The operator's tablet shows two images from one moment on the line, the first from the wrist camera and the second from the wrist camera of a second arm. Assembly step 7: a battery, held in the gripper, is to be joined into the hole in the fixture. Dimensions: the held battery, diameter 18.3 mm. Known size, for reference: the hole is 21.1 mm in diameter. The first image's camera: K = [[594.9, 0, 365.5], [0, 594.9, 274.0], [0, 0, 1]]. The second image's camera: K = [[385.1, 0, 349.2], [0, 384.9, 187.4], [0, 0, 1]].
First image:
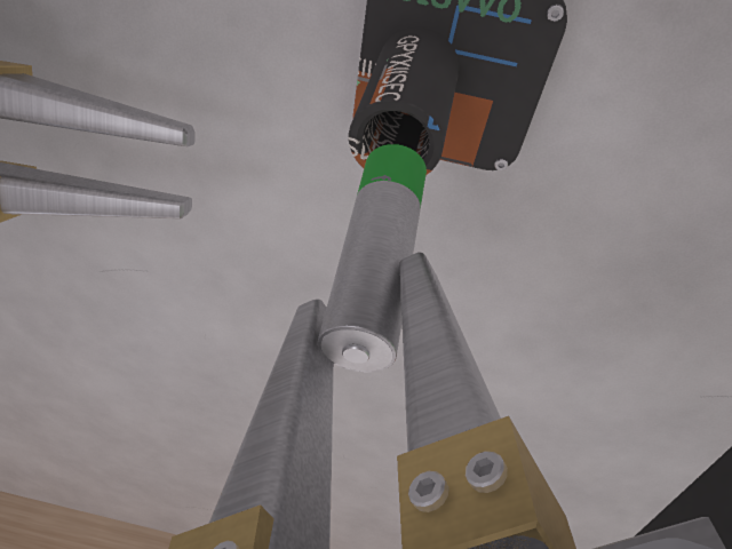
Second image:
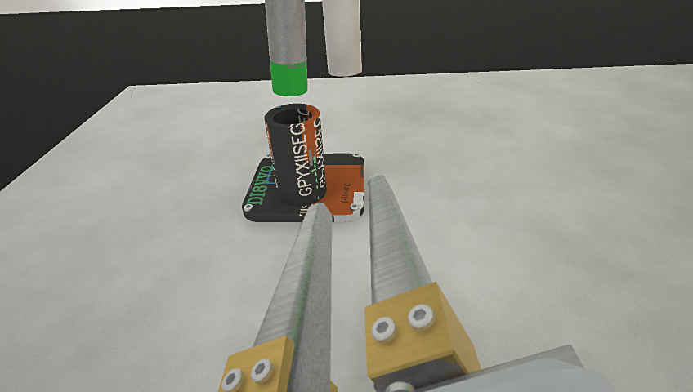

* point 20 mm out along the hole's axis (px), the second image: (287, 77)
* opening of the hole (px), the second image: (292, 114)
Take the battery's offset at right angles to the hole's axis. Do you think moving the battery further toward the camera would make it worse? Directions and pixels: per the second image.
No
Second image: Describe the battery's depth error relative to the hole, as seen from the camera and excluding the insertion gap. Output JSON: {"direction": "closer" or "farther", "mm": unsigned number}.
{"direction": "farther", "mm": 2}
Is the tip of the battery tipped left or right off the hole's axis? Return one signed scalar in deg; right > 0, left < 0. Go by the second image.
-3.8
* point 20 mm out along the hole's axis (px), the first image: (383, 182)
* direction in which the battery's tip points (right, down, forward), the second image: [-0.03, 0.83, 0.55]
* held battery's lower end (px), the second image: (290, 90)
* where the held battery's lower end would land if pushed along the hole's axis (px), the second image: (293, 112)
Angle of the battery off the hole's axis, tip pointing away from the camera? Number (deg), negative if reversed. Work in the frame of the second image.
-1.7
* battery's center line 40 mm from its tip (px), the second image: (285, 7)
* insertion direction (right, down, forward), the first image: [0.20, -0.70, 0.68]
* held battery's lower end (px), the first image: (395, 168)
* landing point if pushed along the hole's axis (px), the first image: (402, 146)
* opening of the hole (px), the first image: (394, 144)
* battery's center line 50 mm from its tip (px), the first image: (367, 299)
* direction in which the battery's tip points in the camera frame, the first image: [0.17, -0.75, 0.64]
